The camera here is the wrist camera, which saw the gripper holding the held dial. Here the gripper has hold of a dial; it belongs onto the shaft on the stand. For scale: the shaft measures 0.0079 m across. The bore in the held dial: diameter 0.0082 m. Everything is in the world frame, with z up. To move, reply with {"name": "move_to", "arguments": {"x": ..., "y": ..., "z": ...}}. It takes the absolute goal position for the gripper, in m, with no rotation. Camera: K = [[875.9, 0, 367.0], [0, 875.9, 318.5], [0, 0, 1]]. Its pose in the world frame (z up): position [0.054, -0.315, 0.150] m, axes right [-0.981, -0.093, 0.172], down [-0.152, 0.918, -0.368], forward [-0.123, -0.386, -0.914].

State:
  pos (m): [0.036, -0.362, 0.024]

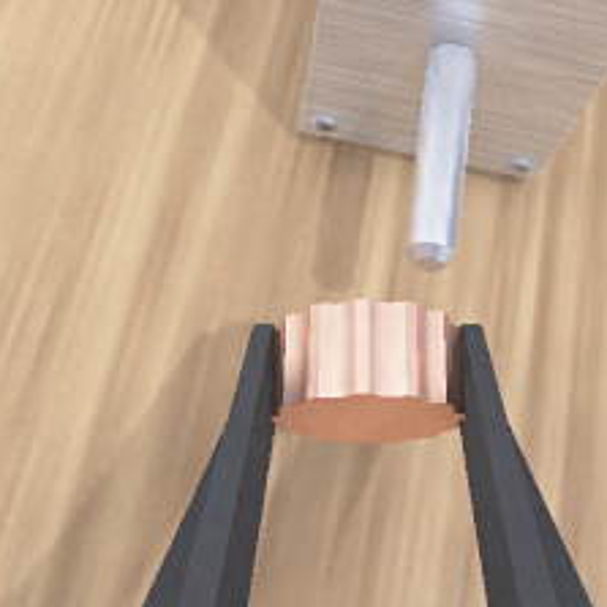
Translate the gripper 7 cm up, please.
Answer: {"name": "move_to", "arguments": {"x": 0.036, "y": -0.362, "z": 0.094}}
